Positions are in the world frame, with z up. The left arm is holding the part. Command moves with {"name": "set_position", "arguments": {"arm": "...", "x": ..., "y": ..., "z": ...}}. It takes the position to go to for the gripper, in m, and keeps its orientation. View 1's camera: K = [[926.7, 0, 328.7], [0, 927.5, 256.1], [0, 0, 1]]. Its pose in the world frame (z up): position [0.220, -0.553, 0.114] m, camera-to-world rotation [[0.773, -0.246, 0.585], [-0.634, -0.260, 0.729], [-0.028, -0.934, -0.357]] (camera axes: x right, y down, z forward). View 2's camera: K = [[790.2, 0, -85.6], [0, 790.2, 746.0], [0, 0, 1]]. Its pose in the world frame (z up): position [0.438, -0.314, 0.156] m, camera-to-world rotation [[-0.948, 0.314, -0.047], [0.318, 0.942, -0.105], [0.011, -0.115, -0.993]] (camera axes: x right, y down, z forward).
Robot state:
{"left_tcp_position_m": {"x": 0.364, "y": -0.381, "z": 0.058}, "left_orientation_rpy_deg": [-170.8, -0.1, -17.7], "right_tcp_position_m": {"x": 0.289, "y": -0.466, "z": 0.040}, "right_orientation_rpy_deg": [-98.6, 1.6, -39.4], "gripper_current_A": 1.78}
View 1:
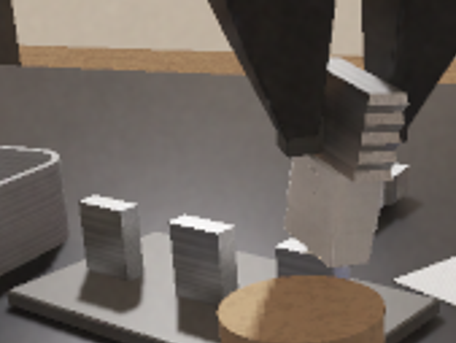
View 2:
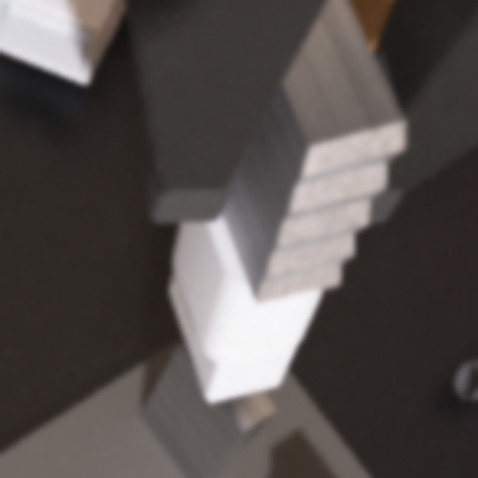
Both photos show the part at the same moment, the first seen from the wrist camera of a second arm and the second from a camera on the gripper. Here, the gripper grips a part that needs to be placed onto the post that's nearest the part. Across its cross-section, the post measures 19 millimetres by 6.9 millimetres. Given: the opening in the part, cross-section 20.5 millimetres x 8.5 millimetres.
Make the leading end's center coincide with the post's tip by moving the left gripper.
{"name": "set_position", "arguments": {"arm": "left", "x": 0.364, "y": -0.375, "z": 0.055}}
